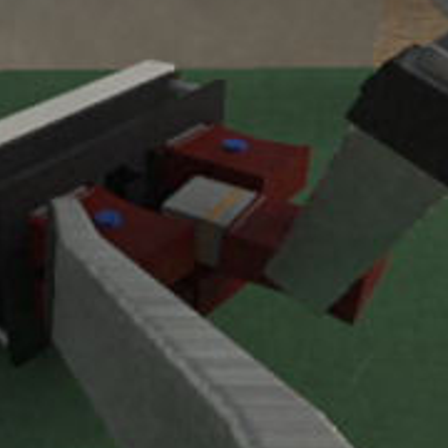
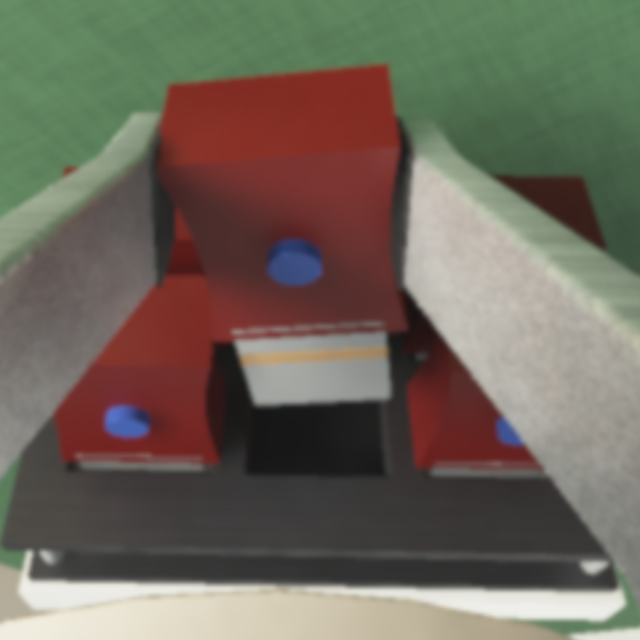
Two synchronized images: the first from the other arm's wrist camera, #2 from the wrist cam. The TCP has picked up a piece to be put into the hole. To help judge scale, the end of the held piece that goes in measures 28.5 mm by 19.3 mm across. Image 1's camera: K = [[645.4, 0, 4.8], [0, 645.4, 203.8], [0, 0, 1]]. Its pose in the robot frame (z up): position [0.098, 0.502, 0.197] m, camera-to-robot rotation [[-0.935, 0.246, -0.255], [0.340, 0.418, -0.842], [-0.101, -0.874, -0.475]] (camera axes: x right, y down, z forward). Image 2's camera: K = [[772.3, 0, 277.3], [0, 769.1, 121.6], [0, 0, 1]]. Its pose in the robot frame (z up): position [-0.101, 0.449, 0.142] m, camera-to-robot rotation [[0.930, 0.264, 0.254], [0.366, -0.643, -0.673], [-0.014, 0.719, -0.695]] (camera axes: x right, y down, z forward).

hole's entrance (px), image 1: (131, 185)
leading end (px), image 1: (177, 210)
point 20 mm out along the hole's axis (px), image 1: (169, 199)
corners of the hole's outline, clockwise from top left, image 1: (106, 175), (154, 149), (154, 195), (107, 222)
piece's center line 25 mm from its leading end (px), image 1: (236, 229)
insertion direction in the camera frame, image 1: [-0.65, -0.30, 0.70]
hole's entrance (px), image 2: (317, 423)
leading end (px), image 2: (322, 362)
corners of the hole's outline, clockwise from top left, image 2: (252, 377), (379, 380), (387, 473), (248, 470)
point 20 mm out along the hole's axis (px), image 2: (321, 386)
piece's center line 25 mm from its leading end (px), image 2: (309, 296)
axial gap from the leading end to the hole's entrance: 23.9 mm
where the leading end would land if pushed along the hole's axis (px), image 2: (316, 408)
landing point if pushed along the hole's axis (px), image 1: (131, 193)

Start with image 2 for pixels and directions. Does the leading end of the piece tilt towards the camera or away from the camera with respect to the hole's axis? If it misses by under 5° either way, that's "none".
none

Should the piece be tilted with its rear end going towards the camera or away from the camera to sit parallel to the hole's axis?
towards

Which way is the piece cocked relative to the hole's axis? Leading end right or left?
right

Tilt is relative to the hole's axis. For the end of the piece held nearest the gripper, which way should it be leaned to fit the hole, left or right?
right

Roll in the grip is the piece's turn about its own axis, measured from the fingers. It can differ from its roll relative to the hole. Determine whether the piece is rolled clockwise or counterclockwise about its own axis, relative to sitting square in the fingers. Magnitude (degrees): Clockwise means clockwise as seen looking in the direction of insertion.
1° clockwise

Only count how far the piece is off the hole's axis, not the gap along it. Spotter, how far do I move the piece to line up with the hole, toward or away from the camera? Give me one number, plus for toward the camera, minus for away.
+3.5 mm

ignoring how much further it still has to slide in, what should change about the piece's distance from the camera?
make it closer

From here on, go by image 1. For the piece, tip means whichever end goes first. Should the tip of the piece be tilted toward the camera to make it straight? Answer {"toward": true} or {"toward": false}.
{"toward": false}

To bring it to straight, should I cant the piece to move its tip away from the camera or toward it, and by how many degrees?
Tip away from the camera, 9°

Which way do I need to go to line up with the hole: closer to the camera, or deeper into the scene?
Closer to the camera.

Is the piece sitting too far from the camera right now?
Yes
